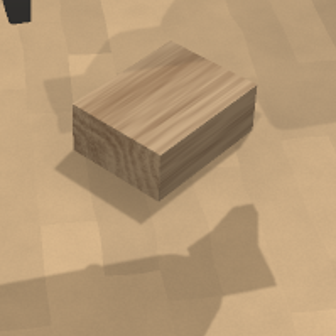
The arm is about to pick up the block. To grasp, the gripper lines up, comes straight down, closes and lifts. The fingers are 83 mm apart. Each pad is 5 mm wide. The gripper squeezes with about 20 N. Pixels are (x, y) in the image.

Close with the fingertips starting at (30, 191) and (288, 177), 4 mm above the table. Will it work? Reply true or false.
false
